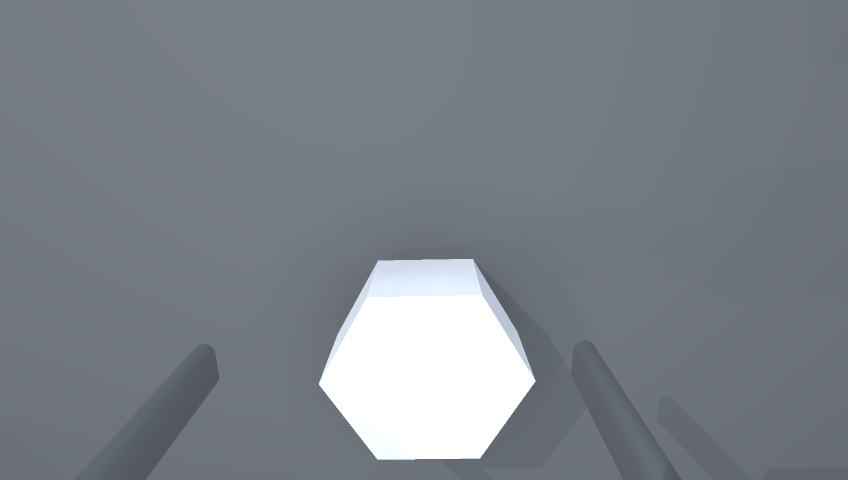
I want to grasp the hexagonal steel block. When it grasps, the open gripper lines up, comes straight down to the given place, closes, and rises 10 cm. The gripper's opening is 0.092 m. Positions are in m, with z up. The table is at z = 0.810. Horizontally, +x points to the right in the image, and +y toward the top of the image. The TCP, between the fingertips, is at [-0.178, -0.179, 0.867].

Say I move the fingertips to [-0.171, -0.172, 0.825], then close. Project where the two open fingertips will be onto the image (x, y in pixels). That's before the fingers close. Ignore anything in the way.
[287, 278] and [557, 275]

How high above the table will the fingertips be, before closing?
0.015 m

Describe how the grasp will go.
It slips out as the fingers close.

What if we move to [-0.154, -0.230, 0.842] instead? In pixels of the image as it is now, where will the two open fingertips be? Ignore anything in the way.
[336, 454] and [606, 453]

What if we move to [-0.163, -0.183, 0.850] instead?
[294, 343] and [605, 341]

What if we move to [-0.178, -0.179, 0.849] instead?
[243, 330] and [554, 328]

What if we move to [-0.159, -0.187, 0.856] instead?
[305, 366] and [625, 364]

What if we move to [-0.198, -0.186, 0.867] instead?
[144, 385] and [492, 383]

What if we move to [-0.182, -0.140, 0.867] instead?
[180, 216] and [572, 212]

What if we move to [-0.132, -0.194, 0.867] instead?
[393, 410] and [738, 408]

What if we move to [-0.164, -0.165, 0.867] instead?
[263, 312] and [632, 309]
